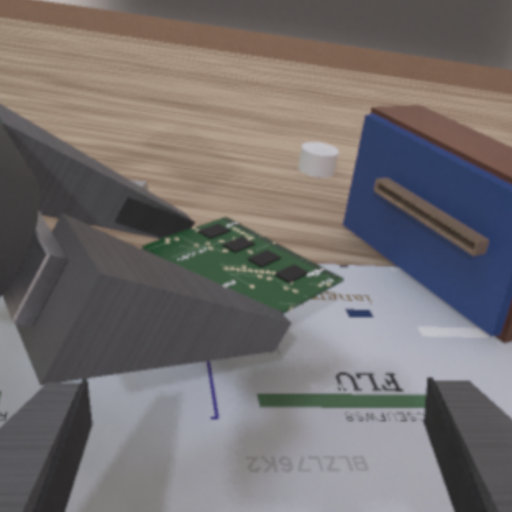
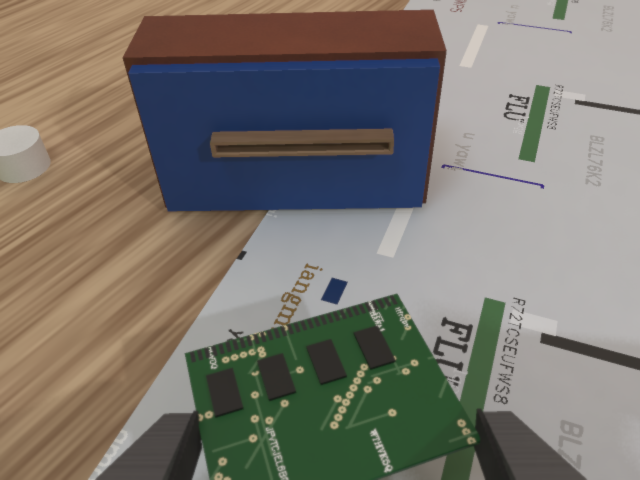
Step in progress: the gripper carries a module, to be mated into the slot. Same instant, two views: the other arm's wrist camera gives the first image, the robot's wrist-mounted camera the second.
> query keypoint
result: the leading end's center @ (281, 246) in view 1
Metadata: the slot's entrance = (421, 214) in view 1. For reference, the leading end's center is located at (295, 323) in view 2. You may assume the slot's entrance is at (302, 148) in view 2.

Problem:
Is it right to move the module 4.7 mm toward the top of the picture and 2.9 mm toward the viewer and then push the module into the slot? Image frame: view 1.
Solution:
Not yet. Swing the module's back end 9° toward the top of the picture and 17° away from the viewer, pivoting on its leading end. Then make that move, and slide it straight in.
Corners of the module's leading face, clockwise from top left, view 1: (228, 216), (341, 276), (341, 280), (227, 220)
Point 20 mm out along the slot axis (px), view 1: (389, 219)
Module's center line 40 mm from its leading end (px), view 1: (216, 274)
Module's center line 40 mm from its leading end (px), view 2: (342, 447)
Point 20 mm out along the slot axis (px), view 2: (300, 181)
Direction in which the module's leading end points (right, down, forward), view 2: [-0.32, -0.65, 0.69]
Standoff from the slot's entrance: 78.3 mm
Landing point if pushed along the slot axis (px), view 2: (303, 160)
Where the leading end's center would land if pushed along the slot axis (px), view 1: (419, 224)
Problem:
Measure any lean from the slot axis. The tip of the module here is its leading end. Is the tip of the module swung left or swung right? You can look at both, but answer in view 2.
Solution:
It's swung left.
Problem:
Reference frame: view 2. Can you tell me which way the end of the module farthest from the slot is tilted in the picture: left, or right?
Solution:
Right
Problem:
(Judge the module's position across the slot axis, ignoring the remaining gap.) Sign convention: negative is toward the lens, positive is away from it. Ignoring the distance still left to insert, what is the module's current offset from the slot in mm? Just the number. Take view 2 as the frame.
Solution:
5.5
